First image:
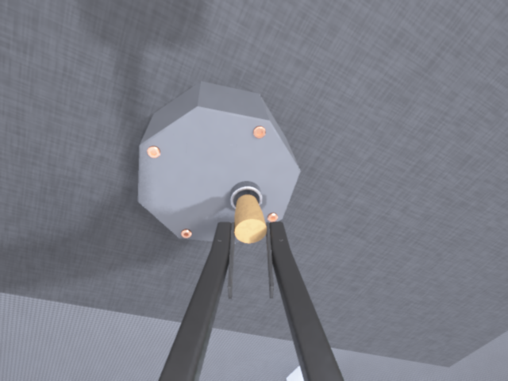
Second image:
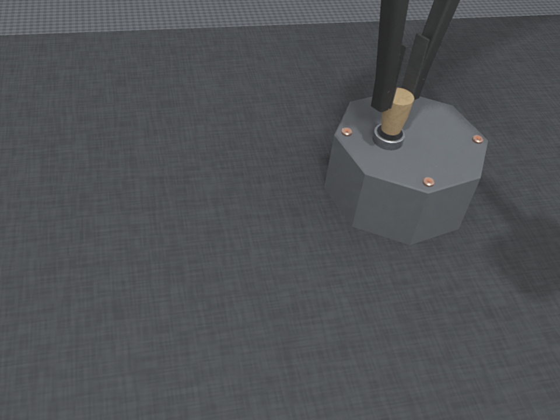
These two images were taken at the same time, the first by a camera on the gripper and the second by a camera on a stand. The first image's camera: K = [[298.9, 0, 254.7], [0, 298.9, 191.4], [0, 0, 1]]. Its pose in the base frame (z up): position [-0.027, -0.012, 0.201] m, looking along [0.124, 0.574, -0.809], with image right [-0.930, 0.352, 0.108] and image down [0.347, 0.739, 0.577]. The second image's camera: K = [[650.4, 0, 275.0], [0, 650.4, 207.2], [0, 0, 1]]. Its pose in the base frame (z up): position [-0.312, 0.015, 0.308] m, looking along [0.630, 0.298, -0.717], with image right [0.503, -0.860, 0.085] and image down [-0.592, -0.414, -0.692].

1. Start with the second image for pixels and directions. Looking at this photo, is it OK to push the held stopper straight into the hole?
Yes. It's lined up and straight, so slide it straight in.
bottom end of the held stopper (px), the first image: (246, 203)
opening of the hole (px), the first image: (246, 200)
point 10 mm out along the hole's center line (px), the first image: (248, 211)
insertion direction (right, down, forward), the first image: [-0.11, -0.58, 0.81]
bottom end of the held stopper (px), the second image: (390, 128)
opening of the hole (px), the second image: (389, 132)
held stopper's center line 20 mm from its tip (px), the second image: (398, 102)
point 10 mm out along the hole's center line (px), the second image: (393, 119)
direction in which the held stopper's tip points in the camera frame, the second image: [-0.08, 0.69, 0.72]
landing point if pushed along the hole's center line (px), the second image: (389, 132)
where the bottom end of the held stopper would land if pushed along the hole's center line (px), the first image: (246, 200)
